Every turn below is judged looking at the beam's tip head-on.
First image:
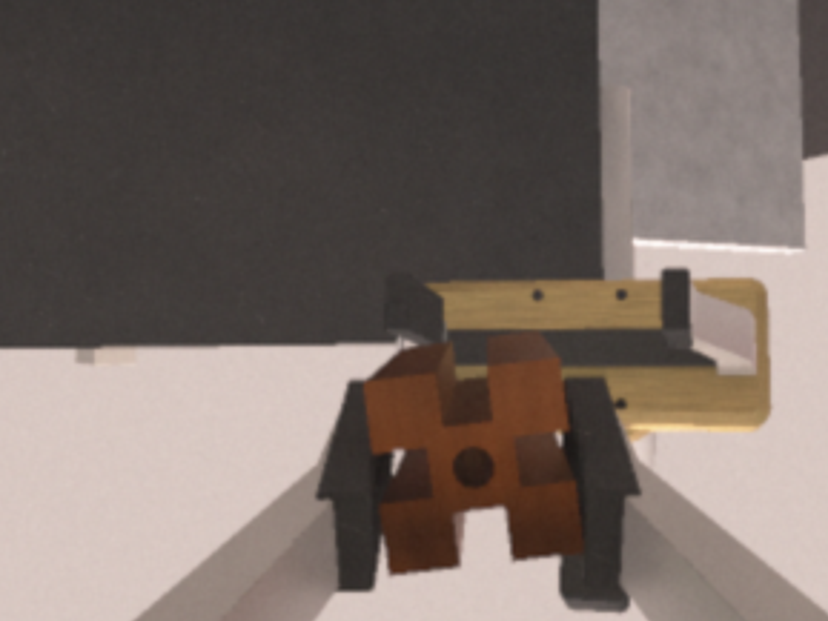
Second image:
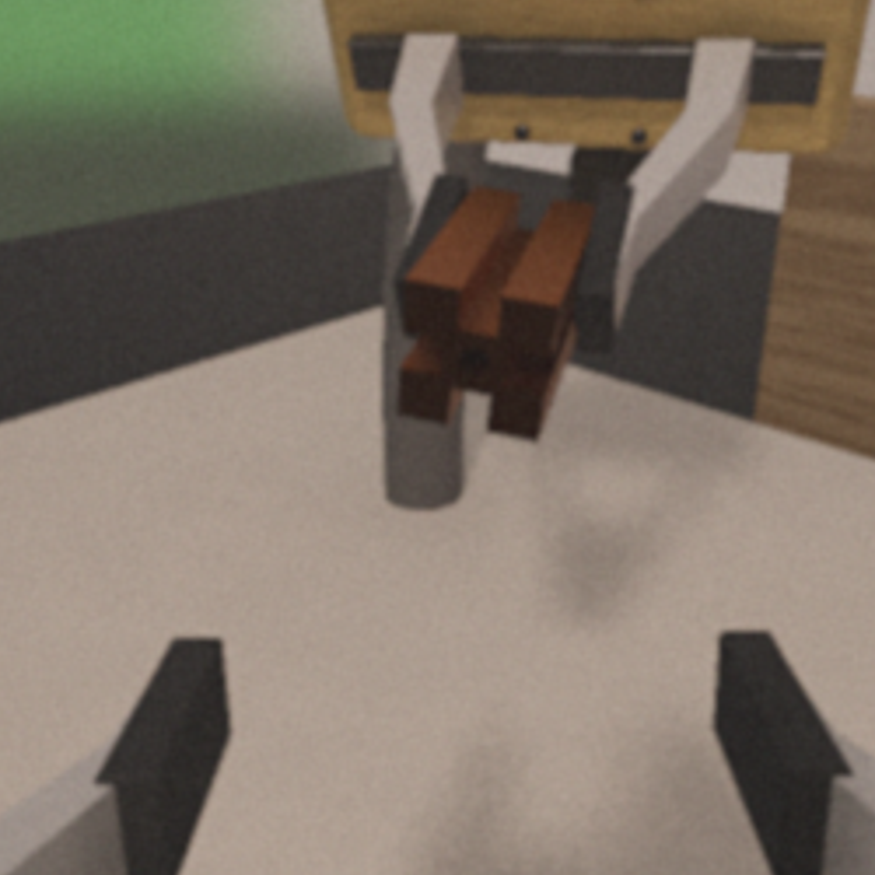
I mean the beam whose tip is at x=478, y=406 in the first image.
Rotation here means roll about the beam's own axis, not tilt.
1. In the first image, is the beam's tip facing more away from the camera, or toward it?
Away
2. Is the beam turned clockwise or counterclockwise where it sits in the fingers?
Clockwise
